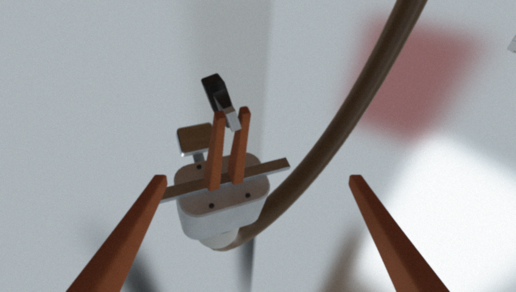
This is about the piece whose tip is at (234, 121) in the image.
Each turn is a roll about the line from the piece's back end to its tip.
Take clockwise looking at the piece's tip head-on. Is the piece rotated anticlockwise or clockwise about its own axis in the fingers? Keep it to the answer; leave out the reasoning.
Anticlockwise

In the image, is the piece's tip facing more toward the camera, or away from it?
Toward
